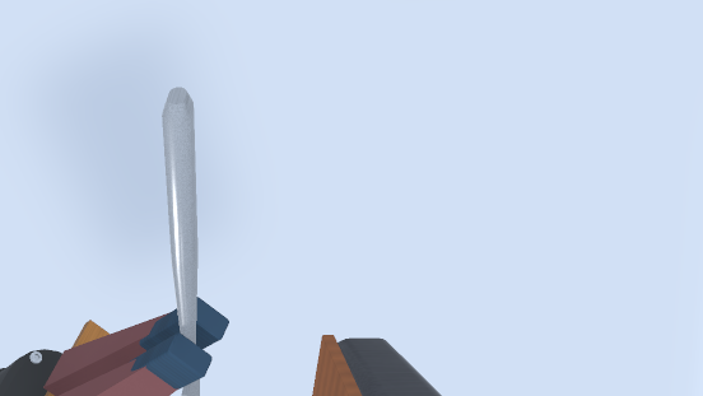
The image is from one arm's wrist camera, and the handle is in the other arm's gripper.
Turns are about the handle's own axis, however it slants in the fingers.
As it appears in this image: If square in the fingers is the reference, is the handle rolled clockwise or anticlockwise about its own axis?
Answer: anticlockwise
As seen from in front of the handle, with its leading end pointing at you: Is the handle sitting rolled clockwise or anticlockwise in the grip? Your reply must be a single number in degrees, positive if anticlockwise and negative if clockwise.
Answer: 10
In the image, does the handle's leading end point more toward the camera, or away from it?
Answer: toward
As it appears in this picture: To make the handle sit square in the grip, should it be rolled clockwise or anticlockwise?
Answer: clockwise
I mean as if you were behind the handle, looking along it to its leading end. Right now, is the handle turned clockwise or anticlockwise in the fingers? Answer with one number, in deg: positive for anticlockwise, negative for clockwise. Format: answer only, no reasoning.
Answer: -10
